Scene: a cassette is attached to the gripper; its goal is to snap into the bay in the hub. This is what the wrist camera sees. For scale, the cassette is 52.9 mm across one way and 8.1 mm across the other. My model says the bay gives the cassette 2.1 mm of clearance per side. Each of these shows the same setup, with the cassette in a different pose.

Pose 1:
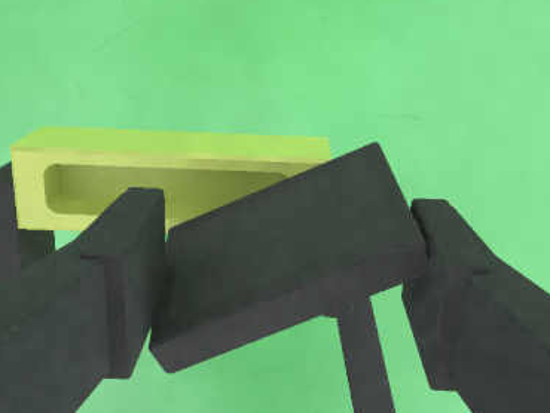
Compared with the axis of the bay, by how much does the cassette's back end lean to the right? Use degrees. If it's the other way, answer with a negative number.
8
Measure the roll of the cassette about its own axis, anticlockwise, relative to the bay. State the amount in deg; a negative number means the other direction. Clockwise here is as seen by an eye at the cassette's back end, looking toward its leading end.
26
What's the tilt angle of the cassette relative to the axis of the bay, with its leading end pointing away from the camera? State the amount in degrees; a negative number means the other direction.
-8
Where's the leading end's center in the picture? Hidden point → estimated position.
(276, 198)
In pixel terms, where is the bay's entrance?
(167, 193)
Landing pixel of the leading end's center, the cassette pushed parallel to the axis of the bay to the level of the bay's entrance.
(277, 197)

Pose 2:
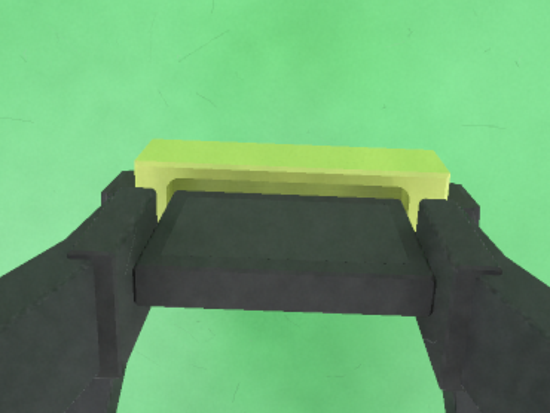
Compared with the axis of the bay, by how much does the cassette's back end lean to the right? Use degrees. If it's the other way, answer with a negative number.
0
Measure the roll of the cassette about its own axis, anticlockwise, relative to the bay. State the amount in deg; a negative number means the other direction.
0
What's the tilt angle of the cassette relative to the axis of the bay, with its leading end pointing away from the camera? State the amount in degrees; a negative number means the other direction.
0
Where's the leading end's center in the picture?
(287, 210)
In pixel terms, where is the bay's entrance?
(287, 207)
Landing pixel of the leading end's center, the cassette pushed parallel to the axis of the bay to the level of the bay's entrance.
(287, 207)

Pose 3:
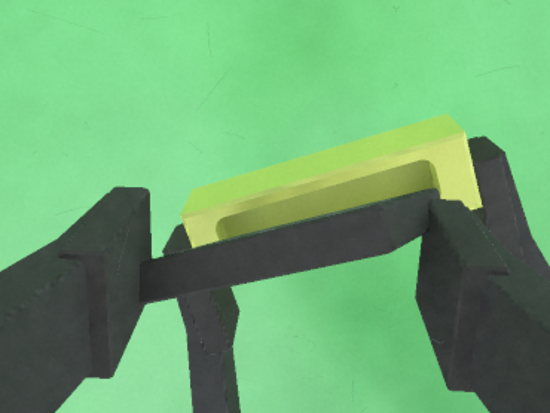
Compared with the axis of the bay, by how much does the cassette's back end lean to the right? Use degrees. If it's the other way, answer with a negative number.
-22
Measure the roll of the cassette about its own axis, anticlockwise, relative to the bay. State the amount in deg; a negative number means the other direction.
1
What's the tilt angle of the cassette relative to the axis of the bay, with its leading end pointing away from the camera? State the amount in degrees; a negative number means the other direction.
17
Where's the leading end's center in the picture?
(332, 230)
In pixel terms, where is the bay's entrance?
(327, 211)
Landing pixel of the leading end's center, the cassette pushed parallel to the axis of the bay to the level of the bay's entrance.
(329, 210)

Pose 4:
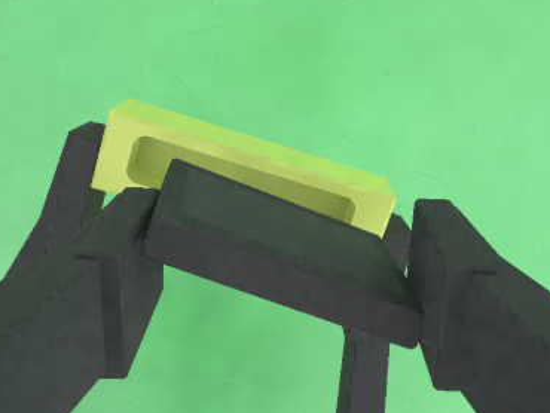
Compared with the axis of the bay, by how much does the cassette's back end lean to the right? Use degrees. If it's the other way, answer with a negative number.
5
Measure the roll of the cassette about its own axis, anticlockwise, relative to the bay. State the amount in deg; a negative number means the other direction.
-6
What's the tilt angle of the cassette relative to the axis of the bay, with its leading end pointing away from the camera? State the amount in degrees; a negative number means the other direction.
-1
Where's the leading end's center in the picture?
(274, 212)
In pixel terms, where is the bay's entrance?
(242, 190)
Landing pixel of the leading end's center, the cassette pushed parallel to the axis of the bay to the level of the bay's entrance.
(274, 200)

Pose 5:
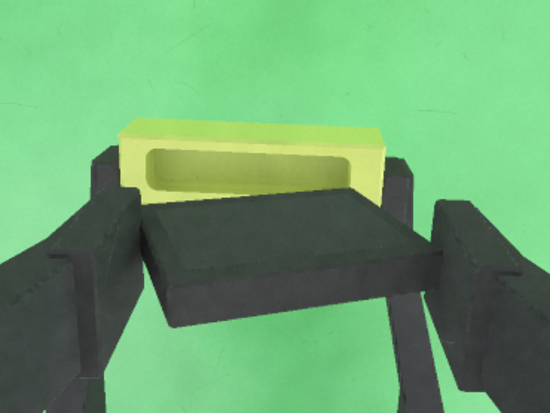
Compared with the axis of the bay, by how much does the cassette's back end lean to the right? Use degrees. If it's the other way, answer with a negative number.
21
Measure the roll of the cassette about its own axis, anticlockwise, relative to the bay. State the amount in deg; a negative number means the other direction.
0
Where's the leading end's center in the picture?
(249, 211)
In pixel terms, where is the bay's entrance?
(248, 173)
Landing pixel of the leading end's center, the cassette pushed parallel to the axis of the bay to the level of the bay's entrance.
(259, 170)

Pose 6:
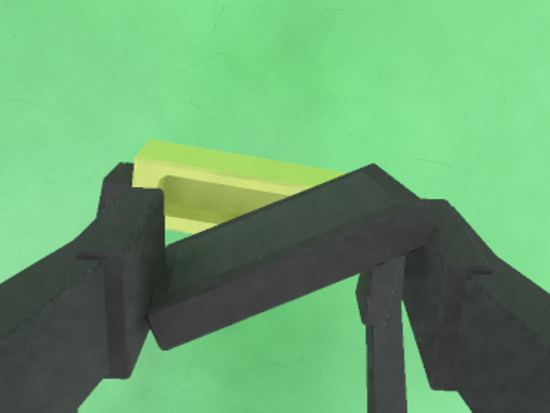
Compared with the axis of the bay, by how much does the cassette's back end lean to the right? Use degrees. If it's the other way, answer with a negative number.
5
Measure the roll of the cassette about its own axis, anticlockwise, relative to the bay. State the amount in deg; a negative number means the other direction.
31
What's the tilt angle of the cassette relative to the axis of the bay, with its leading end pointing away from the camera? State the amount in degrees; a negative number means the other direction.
7
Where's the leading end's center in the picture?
(276, 218)
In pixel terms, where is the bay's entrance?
(256, 210)
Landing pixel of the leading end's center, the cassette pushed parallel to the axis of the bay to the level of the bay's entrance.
(279, 176)

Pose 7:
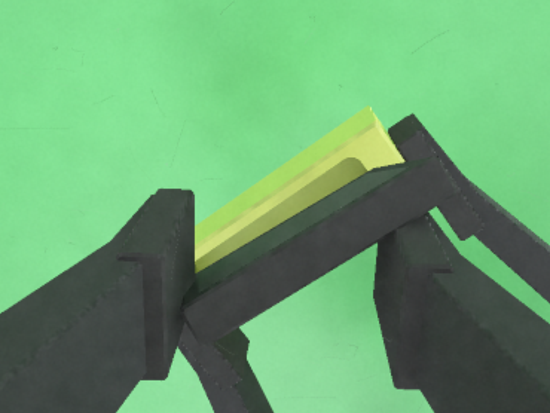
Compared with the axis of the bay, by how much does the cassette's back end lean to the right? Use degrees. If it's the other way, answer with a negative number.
8
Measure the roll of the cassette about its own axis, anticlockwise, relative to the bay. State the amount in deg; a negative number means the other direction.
-7
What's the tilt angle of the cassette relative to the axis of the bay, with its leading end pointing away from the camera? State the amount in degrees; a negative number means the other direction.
20
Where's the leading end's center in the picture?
(290, 236)
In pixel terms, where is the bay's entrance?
(278, 231)
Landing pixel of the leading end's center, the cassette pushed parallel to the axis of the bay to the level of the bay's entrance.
(292, 209)

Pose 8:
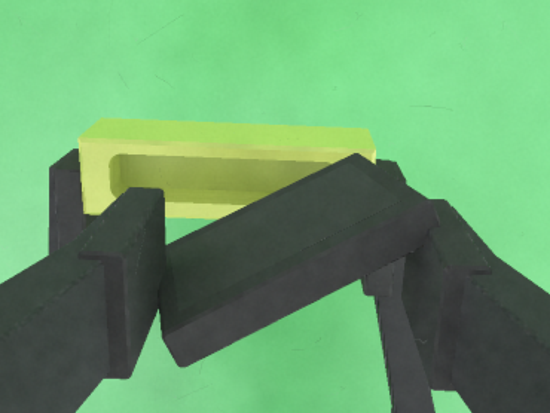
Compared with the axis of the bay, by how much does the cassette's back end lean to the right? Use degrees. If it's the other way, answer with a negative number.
12
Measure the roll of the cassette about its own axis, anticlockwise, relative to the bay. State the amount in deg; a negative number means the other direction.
25
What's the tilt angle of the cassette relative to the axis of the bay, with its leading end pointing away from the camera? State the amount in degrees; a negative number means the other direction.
7
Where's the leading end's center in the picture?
(263, 214)
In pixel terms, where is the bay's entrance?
(223, 181)
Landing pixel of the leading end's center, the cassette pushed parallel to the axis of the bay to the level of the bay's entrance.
(266, 194)
